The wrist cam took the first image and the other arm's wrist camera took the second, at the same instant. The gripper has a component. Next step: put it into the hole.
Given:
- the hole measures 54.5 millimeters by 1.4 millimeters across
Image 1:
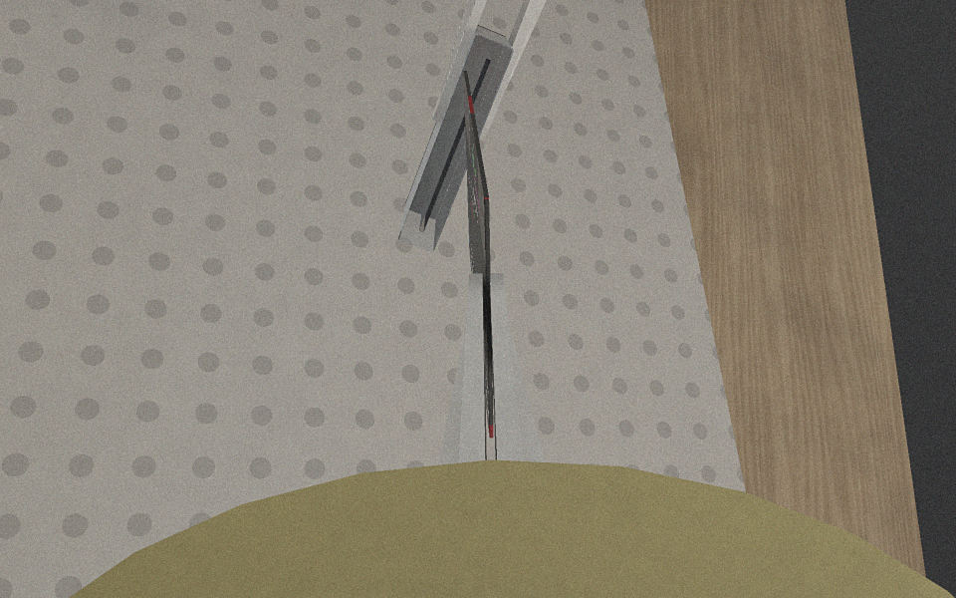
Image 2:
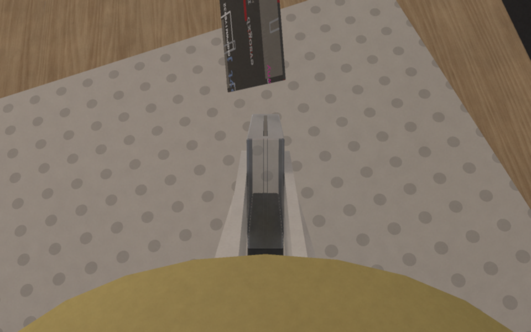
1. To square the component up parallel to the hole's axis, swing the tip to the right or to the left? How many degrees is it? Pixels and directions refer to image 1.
Right, 2.0°
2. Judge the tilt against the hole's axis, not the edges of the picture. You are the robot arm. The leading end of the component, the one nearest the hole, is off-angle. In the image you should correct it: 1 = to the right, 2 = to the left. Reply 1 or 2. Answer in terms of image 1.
1
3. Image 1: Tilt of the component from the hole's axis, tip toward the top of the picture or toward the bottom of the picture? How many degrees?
Up, 7.7°
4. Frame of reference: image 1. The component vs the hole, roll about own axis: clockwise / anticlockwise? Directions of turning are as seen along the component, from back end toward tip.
Anticlockwise
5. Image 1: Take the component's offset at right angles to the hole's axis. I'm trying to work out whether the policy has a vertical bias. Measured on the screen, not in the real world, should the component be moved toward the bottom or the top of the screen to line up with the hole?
Top
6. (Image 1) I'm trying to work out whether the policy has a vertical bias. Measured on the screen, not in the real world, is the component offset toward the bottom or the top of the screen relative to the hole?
Bottom
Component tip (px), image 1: [468, 167]
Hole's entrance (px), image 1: [453, 148]
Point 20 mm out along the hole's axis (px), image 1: [453, 164]
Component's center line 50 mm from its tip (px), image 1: [478, 246]
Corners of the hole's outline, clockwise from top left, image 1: [485, 61], [489, 63], [424, 230], [420, 228]
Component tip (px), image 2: [252, 87]
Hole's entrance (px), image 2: [265, 124]
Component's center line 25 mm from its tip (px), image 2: [246, 16]
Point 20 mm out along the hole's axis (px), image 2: [265, 68]
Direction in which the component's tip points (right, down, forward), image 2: [0.08, 0.99, 0.11]
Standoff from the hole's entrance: 13.4 mm
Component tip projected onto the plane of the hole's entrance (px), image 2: [252, 123]
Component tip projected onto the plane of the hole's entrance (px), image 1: [467, 156]
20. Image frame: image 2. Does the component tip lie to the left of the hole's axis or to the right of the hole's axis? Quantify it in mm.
Left, 4.6 mm
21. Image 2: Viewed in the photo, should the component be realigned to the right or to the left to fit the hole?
Right
